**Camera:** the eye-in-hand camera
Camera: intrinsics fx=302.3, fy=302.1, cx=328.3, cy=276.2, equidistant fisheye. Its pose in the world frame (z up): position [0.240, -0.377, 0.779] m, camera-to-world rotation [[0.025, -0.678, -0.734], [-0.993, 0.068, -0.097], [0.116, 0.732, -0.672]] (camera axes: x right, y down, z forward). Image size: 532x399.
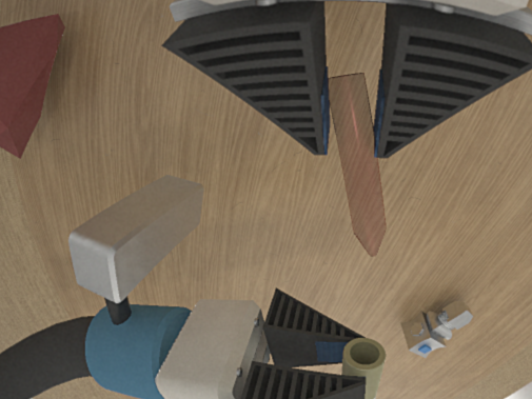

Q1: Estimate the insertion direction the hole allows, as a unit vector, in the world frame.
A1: [-0.98, 0.01, 0.19]

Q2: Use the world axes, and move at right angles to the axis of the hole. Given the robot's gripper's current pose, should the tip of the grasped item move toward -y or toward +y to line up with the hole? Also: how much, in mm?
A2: 2.0 mm +y

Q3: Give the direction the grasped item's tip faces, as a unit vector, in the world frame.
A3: [-0.96, -0.19, 0.22]

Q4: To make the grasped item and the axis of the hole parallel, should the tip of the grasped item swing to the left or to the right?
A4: left

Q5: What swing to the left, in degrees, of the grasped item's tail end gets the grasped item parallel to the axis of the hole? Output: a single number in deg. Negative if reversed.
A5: -11

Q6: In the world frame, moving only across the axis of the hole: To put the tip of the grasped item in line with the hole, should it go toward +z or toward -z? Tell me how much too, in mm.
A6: 12.7 mm +z

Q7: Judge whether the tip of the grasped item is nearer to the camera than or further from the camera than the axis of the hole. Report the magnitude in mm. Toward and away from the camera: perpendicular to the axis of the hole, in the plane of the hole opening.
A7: 13.0 mm further

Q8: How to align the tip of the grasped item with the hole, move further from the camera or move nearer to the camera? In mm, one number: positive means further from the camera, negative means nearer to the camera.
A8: -13.0
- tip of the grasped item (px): (373, 254)
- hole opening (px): (364, 353)
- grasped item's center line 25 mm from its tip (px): (365, 199)
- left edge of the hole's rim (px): (349, 350)
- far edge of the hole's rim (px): (366, 342)
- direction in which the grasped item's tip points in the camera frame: [0.19, 0.80, 0.58]
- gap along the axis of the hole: 47.8 mm
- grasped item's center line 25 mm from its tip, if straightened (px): (378, 198)
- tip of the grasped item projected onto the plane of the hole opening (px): (363, 333)
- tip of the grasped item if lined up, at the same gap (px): (375, 272)
